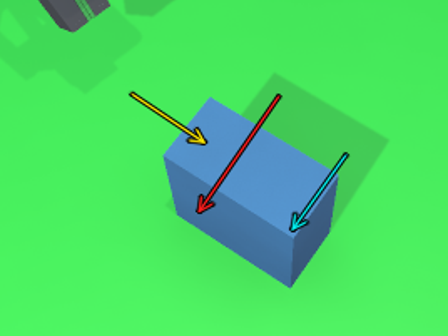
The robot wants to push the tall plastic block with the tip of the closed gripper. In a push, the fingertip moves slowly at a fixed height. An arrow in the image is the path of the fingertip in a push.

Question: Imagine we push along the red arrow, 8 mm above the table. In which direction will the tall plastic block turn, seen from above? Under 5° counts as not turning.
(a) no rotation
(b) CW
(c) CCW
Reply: c
